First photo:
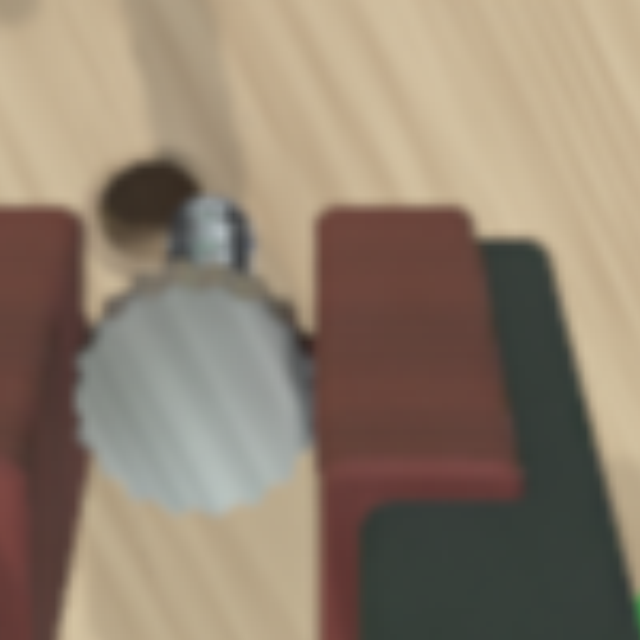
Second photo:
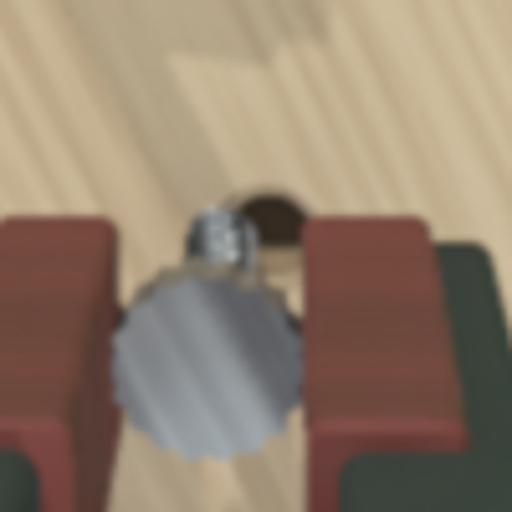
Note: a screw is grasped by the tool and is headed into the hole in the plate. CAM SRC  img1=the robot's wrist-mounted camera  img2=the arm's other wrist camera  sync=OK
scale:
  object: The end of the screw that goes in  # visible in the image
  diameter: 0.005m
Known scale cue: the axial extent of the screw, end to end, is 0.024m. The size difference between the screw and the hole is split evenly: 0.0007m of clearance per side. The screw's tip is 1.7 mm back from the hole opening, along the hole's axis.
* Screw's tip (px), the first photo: (212, 235)
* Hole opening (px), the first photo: (153, 216)
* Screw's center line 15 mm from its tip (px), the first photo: (202, 335)
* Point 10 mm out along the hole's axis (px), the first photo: (163, 278)
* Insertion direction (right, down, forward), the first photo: [-0.03, -0.22, 0.98]
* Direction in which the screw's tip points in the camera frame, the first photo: [0.08, -0.22, 0.97]
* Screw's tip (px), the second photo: (220, 237)
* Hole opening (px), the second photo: (268, 240)
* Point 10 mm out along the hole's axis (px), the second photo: (250, 291)
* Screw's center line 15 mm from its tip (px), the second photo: (212, 317)
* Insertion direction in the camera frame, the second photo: [0.19, -0.22, 0.96]
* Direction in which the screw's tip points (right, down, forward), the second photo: [0.08, -0.22, 0.97]
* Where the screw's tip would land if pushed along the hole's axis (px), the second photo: (223, 229)
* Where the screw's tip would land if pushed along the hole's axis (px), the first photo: (209, 225)
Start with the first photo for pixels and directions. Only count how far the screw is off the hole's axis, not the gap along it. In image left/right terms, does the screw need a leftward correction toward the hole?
Yes
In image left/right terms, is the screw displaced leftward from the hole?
No
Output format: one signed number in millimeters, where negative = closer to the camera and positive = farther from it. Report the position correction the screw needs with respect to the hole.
-1.2
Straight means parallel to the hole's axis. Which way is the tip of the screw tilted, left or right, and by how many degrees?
Right, 6 degrees
